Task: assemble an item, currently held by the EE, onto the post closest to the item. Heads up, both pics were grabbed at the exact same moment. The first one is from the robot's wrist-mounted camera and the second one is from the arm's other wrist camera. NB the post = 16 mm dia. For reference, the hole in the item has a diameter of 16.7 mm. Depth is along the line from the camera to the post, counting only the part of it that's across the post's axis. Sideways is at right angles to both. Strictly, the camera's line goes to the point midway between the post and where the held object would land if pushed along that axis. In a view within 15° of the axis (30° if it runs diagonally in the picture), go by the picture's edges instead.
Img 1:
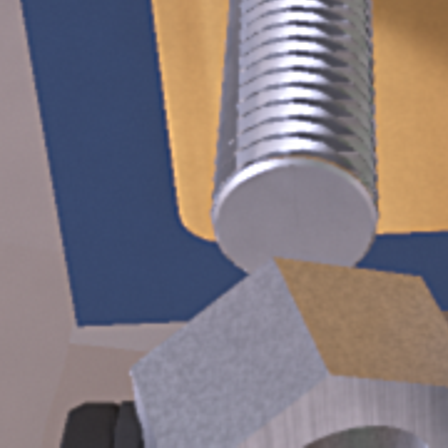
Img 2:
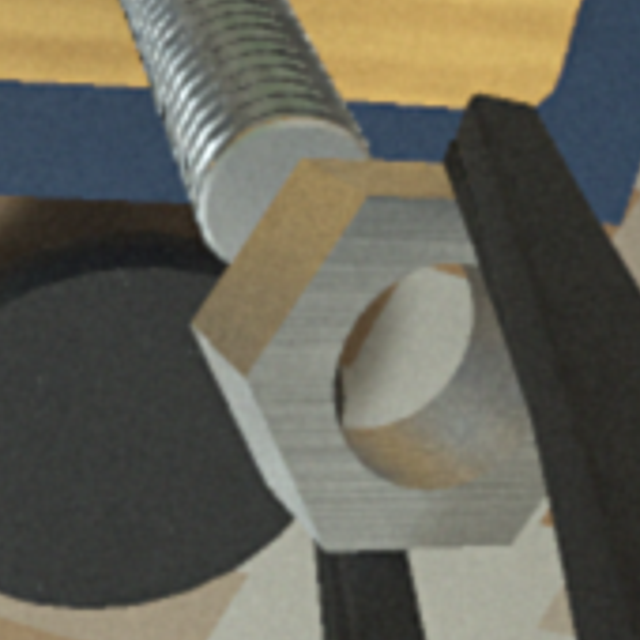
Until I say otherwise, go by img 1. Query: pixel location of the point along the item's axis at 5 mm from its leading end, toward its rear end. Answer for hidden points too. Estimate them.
(302, 423)

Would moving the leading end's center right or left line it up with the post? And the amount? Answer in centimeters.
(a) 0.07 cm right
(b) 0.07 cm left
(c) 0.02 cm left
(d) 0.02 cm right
a

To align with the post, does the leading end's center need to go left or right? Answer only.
right

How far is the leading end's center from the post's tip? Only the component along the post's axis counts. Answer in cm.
1.60 cm

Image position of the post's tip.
(295, 225)

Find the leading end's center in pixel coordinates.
(283, 379)

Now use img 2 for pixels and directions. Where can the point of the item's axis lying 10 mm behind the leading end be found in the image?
(424, 363)

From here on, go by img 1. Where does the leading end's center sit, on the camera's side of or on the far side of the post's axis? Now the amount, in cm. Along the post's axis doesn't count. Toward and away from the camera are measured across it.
far side, 0.31 cm

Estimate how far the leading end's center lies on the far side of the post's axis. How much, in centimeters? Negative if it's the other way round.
+0.31

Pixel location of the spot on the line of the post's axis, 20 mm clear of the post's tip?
(291, 389)

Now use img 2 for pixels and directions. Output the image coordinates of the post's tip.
(290, 201)

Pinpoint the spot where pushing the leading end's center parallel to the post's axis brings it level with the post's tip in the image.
(322, 212)

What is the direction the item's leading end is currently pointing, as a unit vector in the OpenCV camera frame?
[-0.20, -0.29, 0.93]

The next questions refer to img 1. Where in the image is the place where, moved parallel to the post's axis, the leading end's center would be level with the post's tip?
(287, 251)

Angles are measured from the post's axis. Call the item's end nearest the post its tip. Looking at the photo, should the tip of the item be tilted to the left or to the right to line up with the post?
To the right.

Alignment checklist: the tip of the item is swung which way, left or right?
left

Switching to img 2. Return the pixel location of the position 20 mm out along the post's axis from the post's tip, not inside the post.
(352, 345)

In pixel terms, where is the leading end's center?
(373, 324)

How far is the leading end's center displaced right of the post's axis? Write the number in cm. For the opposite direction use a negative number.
+0.21

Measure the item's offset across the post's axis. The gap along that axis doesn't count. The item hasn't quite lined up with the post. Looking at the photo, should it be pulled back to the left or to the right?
It should be pulled back to the left.
